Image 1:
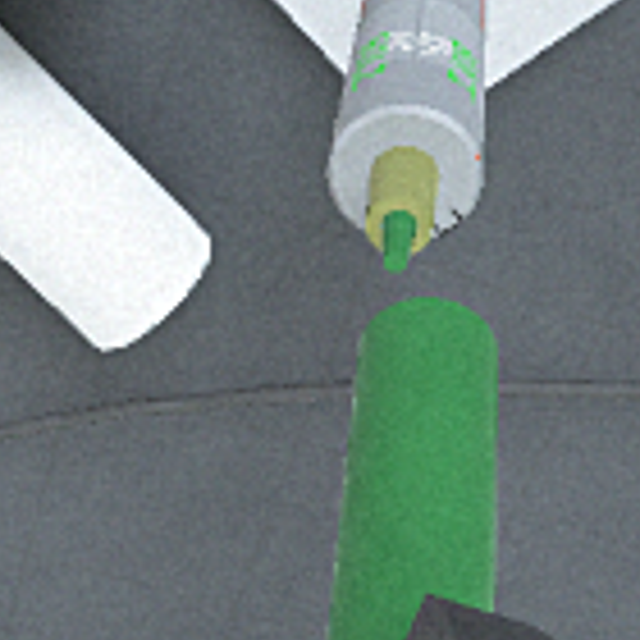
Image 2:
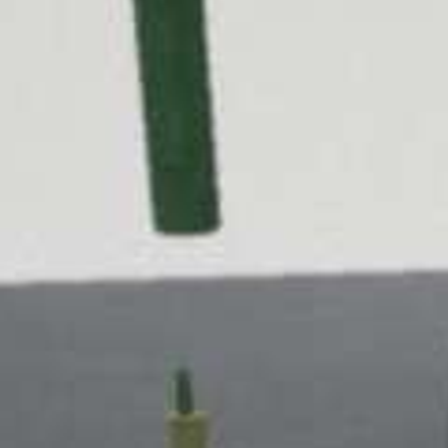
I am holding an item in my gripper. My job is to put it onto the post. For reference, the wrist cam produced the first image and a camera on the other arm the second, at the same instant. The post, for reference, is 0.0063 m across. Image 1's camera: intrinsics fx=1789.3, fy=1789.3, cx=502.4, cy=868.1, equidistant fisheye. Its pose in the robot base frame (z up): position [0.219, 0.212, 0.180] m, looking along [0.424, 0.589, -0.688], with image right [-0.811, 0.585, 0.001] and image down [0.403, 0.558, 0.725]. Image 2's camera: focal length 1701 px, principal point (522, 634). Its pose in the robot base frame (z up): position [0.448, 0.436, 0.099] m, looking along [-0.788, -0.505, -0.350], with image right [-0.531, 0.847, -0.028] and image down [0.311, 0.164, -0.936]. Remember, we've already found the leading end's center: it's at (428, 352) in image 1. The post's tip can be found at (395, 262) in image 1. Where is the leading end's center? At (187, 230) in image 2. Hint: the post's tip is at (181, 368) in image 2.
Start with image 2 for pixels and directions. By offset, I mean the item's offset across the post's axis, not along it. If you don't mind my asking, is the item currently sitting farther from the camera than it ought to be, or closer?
farther
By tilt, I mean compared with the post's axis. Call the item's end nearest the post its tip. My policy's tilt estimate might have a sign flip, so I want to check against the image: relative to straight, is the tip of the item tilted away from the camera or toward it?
The tip is tilted away from the camera.
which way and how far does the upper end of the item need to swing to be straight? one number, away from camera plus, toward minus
+5°
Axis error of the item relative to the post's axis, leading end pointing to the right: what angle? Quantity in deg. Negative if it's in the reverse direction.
-1
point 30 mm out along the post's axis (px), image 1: (373, 464)
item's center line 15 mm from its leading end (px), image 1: (419, 485)
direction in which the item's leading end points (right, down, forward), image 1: [0.01, -0.79, 0.62]
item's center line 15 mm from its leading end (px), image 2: (178, 123)
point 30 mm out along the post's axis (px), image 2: (160, 156)
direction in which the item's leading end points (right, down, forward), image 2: [0.00, 0.90, 0.43]
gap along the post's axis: 19.4 mm
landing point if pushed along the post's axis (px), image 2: (200, 363)
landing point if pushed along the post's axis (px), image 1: (436, 233)
